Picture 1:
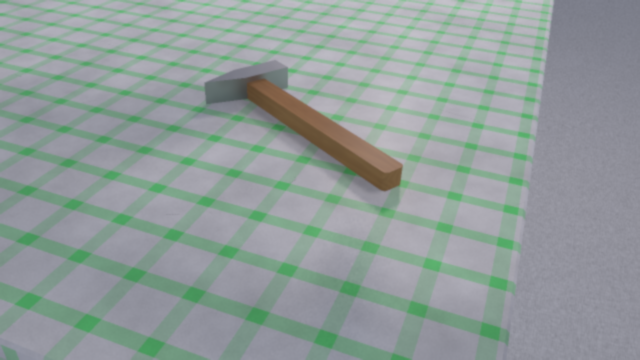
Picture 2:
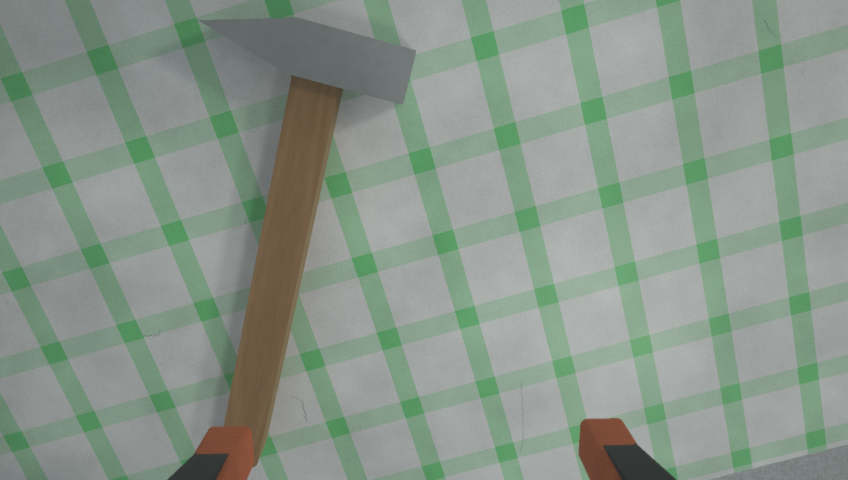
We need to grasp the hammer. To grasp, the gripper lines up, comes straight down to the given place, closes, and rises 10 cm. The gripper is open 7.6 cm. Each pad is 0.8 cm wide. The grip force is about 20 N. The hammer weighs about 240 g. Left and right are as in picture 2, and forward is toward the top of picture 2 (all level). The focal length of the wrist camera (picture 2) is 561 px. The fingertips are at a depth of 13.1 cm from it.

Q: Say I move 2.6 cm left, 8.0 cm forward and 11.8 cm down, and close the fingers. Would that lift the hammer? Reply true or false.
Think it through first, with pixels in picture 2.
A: Open fingertips: (253, 89) and (444, 87)
Their height above the table: 1.0 cm
Way in: clear.
The fingers overlap it by 1.0 cm from their tips.
Width at the pads: 4.7 cm
Once gripped, the pads press on it about 15° from head-on.
Weight: about 240 g
Center of mass: (322, 88), 1.1 cm horizontally from the middle of where it's gripped
The pads can hold that.
Answer: true

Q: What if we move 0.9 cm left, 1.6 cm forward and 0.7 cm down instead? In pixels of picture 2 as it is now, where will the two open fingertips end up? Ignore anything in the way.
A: (220, 369) and (538, 363)
